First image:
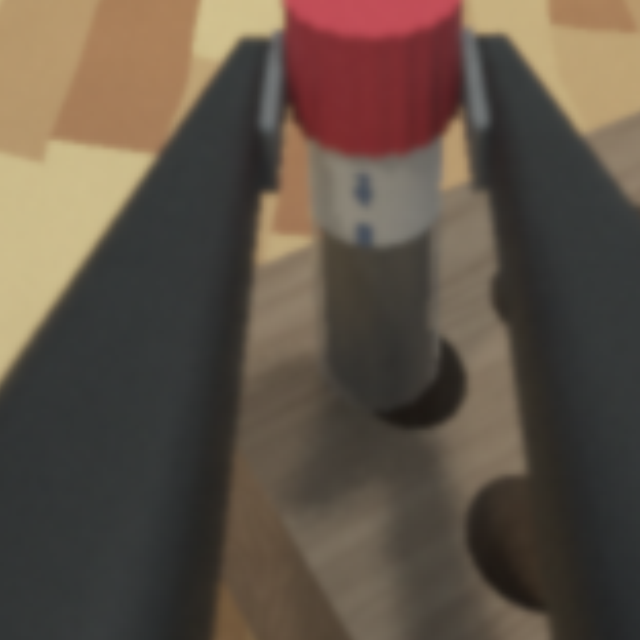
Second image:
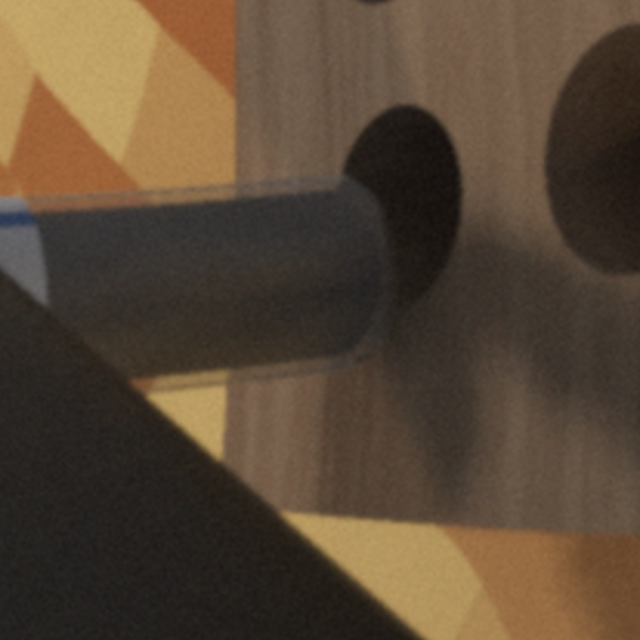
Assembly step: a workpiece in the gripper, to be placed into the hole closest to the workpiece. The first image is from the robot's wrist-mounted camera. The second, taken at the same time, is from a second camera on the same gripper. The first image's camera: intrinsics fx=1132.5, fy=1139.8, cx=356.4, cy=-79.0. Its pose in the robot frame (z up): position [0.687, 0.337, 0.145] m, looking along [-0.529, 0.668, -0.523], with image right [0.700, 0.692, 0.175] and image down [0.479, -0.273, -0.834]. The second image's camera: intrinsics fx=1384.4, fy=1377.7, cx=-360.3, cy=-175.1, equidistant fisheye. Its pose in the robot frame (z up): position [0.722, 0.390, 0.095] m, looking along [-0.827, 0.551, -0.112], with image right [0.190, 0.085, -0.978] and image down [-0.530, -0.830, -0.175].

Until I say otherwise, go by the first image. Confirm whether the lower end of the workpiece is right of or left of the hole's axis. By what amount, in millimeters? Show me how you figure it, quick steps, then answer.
Leading end at [377, 364], hole at [407, 372]
Gap along the axis ≈ 3.5 mm
Pushed straight in, it lands at [372, 383]
Its miss has a component of 30.0 px left
Scale that way ≈ 8.14 px/mm
Offset = 30.0 / 8.14 = 3.7 mm
So: 3.7 mm left
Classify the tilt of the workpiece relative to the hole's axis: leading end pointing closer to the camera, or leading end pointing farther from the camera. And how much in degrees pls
1° closer
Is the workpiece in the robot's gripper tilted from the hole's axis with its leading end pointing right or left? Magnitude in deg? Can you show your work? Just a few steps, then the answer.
Leading end at [377, 364]
50 mm back along its center line: [372, 16]
If it were straight, that would be at [471, 43]
The difference has a component of 103.2 px left
At about 10.02 px/mm, that's 103.2 / 10.02 = 10.3 mm
Its back end leans asin(10.3 / 50) = 12° that way, so its leading end points right
So: 12° right
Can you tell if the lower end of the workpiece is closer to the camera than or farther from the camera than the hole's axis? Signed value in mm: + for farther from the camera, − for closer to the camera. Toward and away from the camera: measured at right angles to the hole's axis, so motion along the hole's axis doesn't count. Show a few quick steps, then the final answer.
The first image: leading end at [377, 364], hole at [407, 372]
The second image: leading end at [352, 270], hole at [394, 207]
Let g be the gap along the axis, d the offset away from the first image's camera, and s the offset to the right in the first image
s ≈ -3.7 mm
In the first image it looks -0.4 mm out along the axis: 0.62 g + 0.78 d + 0.02 s = -0.4
In the second image it looks 4.9 mm across the axis (down is positive): -0.64 d - 0.77 s = 4.9
Solving: g = 3.5 mm, d = -3.2 mm
So: -3.2
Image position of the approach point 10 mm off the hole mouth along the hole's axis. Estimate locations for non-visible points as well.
[423, 320]
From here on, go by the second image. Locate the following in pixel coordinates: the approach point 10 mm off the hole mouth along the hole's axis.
[291, 200]
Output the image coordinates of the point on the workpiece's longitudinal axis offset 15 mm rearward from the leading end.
[168, 289]
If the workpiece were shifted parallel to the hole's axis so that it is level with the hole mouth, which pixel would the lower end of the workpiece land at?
[387, 271]
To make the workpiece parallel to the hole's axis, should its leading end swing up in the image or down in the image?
Down
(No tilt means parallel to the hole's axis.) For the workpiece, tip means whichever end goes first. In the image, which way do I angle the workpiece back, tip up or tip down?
Tip down
